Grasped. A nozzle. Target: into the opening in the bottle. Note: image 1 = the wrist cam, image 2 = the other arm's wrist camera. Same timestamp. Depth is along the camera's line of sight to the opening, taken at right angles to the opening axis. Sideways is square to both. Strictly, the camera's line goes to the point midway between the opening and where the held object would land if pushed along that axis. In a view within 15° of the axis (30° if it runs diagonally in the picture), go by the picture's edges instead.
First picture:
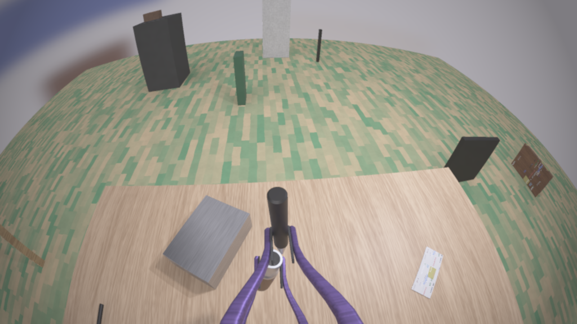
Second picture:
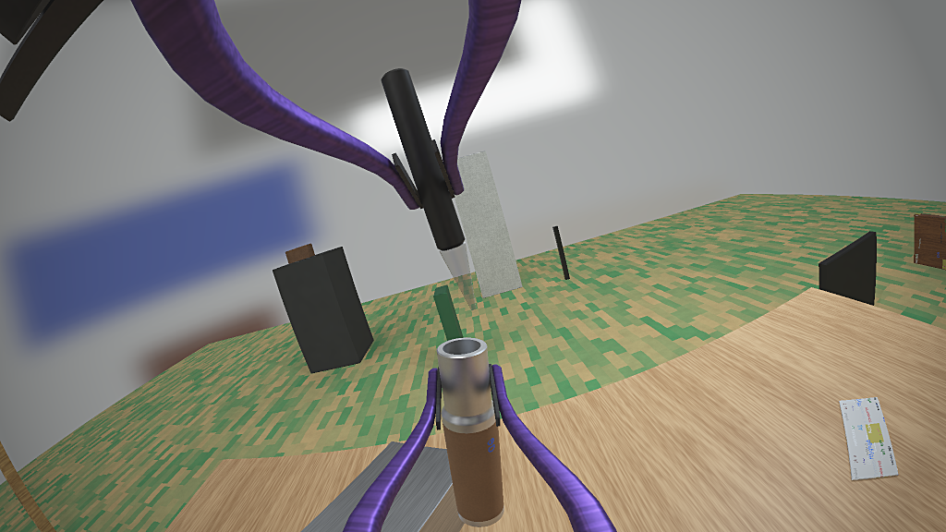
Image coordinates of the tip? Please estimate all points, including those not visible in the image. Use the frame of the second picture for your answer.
(473, 309)

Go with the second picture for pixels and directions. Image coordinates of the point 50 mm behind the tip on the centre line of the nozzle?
(423, 160)

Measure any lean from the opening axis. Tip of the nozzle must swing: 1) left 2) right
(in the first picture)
1

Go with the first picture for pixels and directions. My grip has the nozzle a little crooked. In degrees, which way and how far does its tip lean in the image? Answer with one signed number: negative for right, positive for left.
-10°

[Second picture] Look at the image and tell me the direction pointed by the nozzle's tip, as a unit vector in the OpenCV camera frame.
[0.31, 0.93, 0.20]

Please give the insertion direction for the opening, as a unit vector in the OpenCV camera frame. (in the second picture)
[0.09, 0.98, 0.16]

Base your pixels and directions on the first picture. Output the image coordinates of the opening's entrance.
(272, 258)

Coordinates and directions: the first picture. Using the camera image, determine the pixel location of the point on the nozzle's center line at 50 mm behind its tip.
(279, 224)

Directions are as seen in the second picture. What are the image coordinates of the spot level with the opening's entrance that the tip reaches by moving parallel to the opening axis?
(477, 345)

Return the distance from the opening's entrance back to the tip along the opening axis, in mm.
13 mm

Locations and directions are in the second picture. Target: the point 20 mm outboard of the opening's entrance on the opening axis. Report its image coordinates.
(455, 289)

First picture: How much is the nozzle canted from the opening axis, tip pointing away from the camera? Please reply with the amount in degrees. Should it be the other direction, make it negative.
8

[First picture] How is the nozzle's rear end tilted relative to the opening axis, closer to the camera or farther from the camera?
closer

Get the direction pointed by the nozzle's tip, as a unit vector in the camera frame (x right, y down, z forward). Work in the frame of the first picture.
[0.01, 0.69, 0.73]

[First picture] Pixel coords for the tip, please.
(282, 253)

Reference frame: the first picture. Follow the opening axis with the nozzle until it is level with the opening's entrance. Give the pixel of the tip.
(278, 259)

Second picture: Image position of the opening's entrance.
(461, 346)

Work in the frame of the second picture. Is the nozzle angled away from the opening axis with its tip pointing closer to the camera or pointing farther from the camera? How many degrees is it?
farther, 3 degrees
